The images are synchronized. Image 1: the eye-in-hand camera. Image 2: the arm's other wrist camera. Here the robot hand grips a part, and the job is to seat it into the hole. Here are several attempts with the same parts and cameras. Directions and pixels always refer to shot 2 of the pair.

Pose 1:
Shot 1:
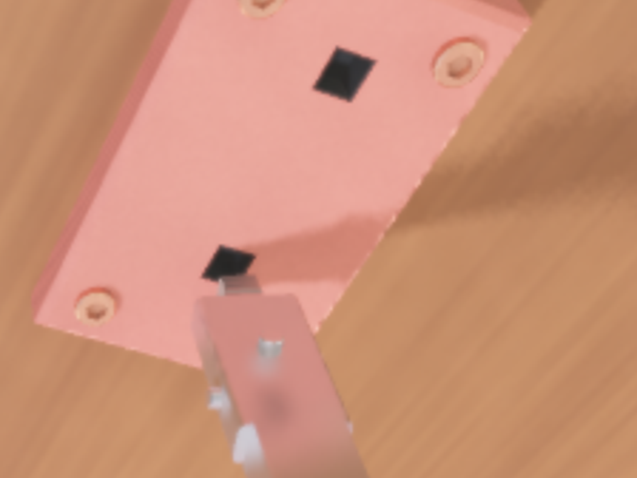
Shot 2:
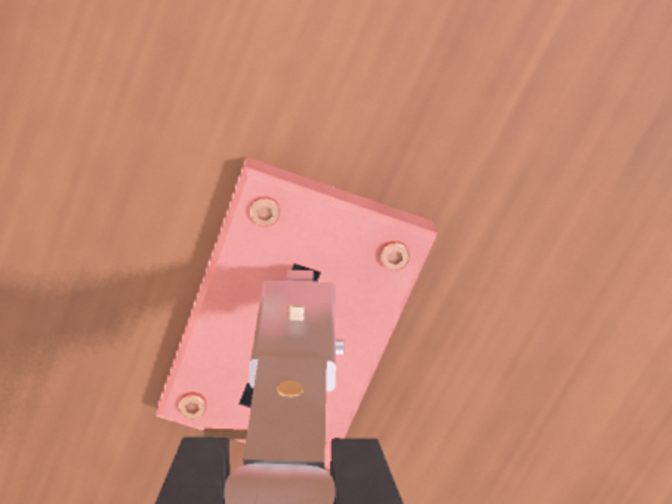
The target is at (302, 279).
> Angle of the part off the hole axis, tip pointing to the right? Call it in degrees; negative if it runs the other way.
2

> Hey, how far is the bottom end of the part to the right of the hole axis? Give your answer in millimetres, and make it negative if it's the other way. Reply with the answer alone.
0

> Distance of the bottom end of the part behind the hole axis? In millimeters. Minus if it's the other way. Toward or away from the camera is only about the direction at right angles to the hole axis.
-1

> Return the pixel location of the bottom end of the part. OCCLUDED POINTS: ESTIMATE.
(300, 280)

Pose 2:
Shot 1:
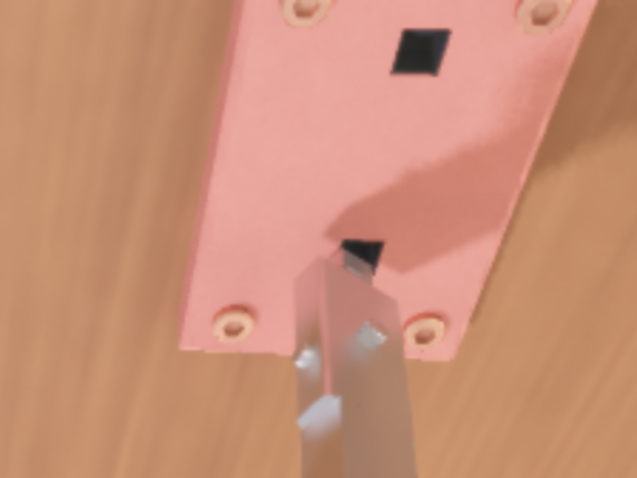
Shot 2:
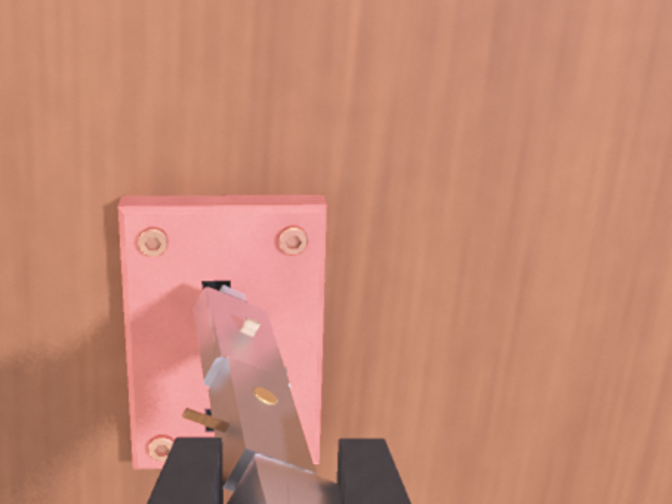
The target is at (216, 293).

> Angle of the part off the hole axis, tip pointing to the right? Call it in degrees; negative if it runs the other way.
-5

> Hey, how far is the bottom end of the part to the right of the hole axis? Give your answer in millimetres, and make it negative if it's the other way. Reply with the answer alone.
2

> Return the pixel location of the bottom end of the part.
(228, 299)

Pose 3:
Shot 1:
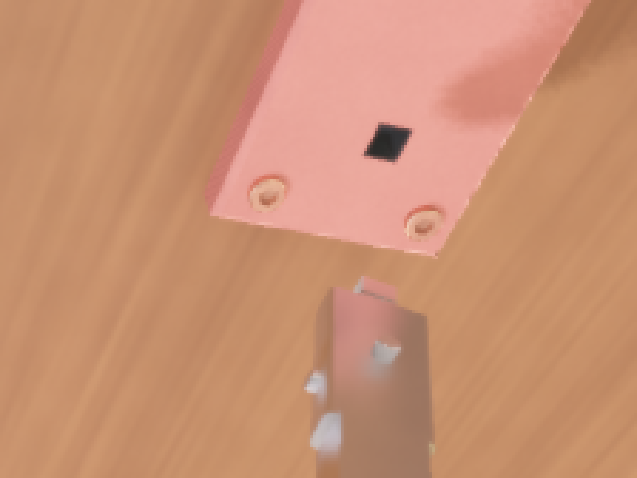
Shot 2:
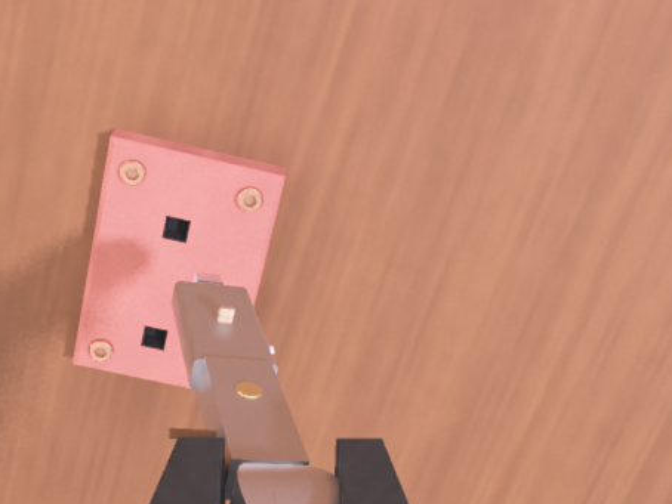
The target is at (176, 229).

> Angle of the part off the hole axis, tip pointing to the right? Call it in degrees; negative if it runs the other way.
-15

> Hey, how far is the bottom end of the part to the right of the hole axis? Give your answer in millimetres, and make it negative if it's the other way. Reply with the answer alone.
8

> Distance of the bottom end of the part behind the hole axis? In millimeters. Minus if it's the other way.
-5

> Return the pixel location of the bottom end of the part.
(205, 283)

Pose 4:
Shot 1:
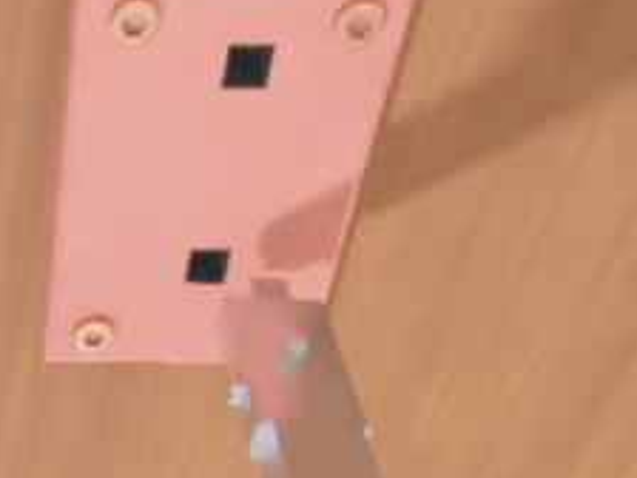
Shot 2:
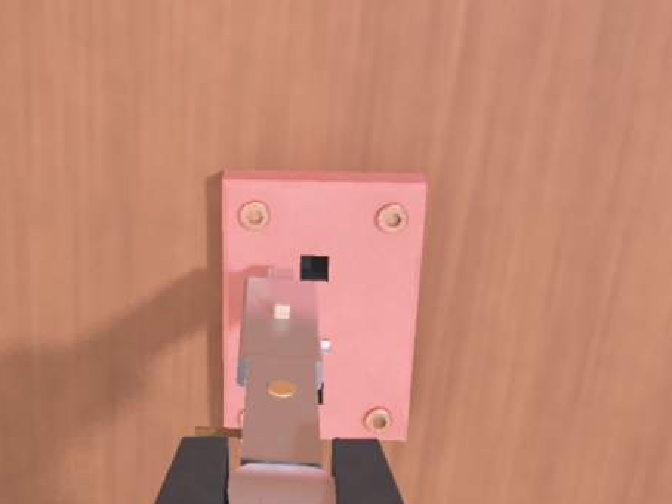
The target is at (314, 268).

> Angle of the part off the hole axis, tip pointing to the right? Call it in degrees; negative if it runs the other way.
0

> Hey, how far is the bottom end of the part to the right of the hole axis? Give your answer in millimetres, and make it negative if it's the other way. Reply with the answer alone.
-6

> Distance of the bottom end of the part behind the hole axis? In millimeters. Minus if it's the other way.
0

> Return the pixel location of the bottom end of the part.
(280, 278)

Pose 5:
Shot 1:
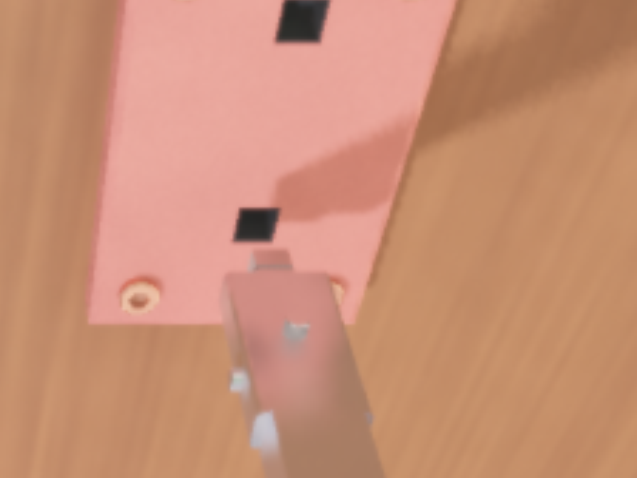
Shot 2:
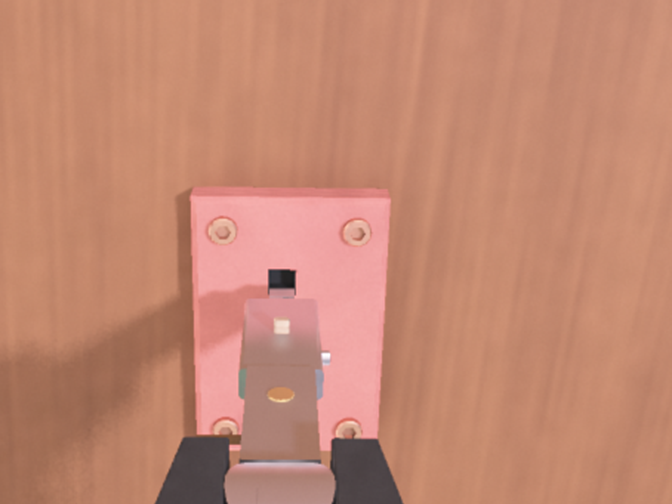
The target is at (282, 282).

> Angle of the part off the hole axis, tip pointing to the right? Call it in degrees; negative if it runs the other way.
0

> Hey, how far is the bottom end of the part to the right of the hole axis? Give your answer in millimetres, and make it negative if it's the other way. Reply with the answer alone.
0

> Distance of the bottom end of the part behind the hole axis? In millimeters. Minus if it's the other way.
0

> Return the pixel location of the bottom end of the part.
(281, 299)

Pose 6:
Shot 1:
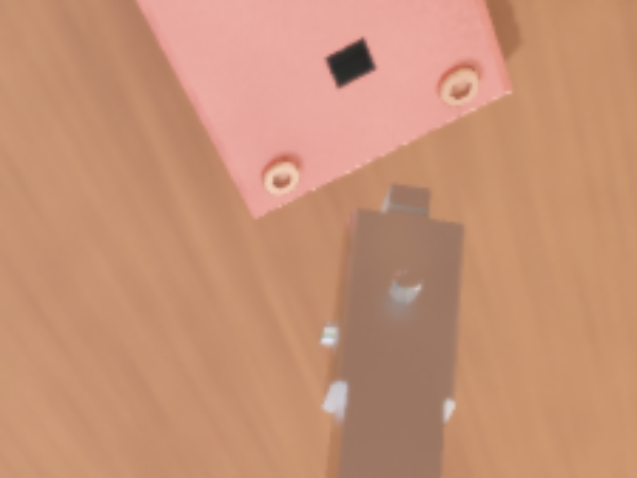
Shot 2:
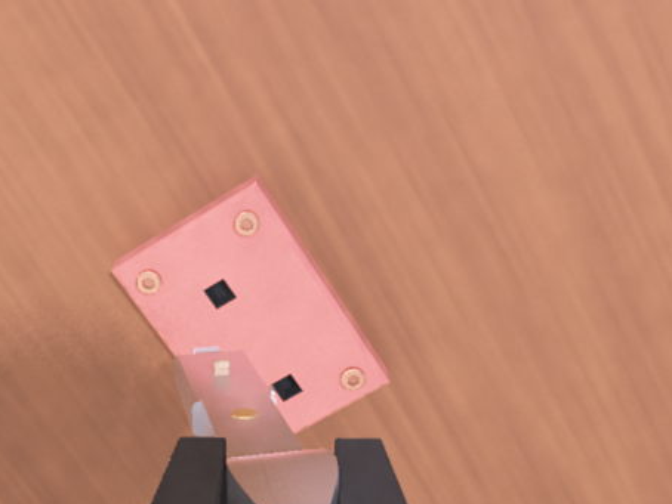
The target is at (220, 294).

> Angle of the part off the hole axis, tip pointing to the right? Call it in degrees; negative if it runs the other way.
-11

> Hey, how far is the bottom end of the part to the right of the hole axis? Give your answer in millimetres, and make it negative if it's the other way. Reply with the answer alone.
0

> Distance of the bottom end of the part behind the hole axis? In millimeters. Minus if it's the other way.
0

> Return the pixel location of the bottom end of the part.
(206, 358)
